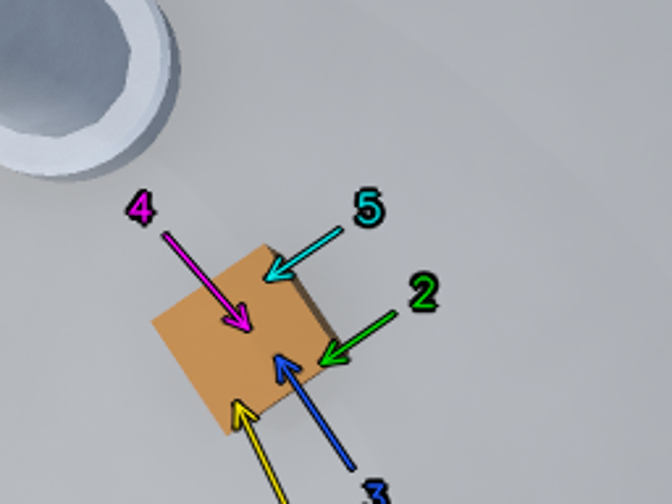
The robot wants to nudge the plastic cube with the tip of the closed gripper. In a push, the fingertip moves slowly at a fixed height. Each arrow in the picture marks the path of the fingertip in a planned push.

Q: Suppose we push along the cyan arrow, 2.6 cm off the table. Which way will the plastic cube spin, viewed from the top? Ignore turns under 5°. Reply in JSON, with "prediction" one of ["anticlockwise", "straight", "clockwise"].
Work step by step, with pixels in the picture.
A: The push goes from [339, 229] to [268, 278].
In the picture, it goes mostly left.
The center of mass is at [256, 338].
The push's line passes above the center of mass.
Pushing left, above the center of mass, turns it counterclockwise.
Answer: {"prediction": "anticlockwise"}
